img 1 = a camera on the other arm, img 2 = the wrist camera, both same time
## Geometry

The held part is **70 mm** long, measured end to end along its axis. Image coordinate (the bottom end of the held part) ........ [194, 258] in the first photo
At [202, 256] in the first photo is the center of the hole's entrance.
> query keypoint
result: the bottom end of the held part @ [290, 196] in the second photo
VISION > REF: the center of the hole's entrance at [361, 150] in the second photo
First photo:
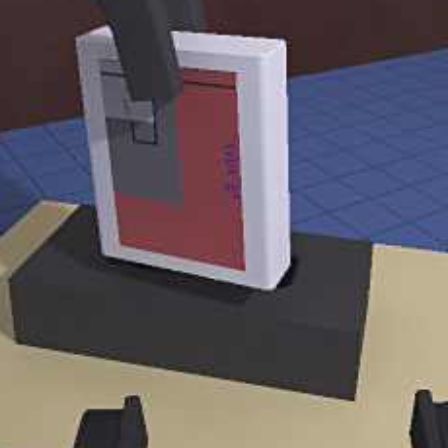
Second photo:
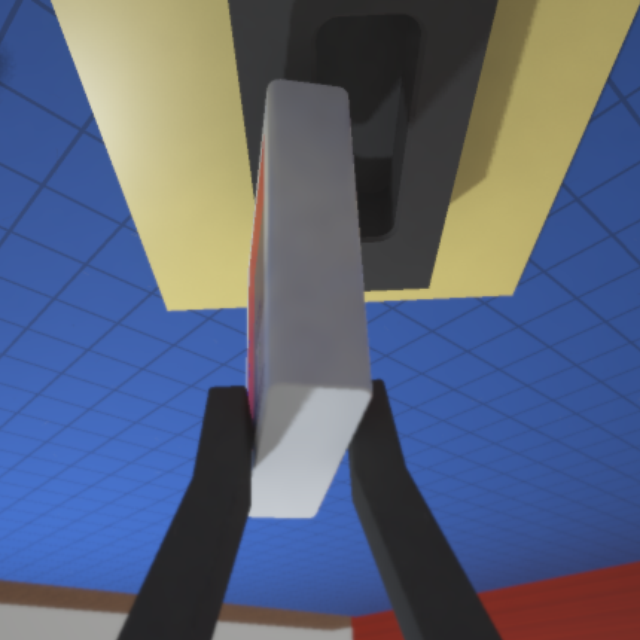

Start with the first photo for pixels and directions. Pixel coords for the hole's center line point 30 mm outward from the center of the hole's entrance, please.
[201, 176]
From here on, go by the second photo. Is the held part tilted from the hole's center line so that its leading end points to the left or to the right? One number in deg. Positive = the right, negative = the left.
0.5
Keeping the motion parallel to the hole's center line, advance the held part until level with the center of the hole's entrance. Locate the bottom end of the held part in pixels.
[289, 162]
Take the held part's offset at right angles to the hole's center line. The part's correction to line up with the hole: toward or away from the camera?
Toward
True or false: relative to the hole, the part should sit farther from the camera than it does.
False
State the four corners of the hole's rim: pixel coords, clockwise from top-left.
[315, 21], [424, 16], [393, 238], [318, 242]
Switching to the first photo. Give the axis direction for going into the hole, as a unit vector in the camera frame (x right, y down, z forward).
[-0.03, 0.94, 0.34]
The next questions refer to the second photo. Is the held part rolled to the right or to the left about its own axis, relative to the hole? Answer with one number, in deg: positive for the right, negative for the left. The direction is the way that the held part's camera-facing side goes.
10.1
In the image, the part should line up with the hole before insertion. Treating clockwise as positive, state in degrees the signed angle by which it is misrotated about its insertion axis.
+10.1°
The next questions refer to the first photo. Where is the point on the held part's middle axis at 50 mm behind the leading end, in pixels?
[183, 106]
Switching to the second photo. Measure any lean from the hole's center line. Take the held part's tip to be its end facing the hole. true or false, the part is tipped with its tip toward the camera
false
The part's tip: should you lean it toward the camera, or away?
toward
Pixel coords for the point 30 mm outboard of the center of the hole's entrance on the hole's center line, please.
[371, 251]
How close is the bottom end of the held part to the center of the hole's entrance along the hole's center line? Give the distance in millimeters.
10.6 mm
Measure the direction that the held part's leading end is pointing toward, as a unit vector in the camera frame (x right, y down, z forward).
[-0.03, -0.90, 0.43]
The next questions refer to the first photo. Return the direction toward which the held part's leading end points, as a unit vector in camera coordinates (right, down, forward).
[0.03, 0.94, 0.34]
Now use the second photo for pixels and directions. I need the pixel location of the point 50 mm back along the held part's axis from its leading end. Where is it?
[294, 377]
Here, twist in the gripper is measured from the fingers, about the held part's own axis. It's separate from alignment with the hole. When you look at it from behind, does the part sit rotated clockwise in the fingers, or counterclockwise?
clockwise
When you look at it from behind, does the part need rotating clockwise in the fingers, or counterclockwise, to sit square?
counterclockwise
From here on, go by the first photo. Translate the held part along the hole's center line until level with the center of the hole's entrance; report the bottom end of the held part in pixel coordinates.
[194, 287]
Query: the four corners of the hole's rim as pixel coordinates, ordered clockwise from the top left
[126, 229], [300, 252], [288, 288], [101, 261]
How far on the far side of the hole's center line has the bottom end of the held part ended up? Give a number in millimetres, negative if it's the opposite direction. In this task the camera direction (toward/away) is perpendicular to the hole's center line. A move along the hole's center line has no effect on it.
-17.5
